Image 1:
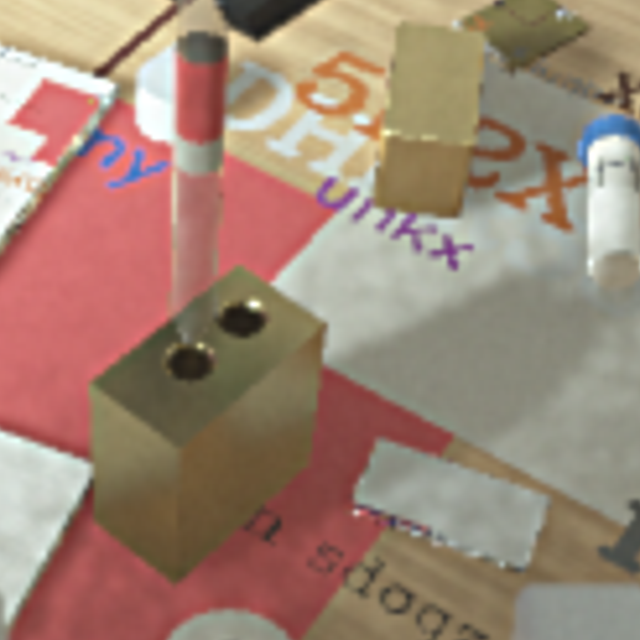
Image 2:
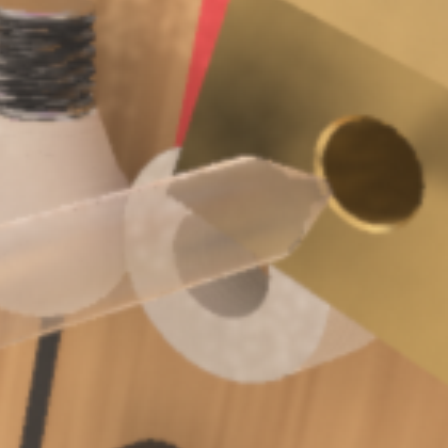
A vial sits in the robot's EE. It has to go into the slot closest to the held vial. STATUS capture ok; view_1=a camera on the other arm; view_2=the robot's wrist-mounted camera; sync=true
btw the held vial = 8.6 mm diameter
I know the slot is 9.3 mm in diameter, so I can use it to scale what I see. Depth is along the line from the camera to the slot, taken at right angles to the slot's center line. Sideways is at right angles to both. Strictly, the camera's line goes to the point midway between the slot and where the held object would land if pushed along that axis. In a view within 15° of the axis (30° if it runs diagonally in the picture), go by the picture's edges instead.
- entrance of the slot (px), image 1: (190, 361)
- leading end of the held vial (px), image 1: (191, 340)
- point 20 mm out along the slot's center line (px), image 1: (192, 292)
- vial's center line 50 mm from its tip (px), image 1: (198, 150)
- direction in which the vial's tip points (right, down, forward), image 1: [-0.05, 0.65, 0.76]
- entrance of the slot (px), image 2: (367, 173)
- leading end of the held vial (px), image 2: (320, 189)
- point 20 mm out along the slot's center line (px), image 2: (206, 221)
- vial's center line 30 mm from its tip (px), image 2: (61, 267)
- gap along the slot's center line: 6.3 mm
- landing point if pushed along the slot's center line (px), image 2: (368, 175)
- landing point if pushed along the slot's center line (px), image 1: (190, 361)
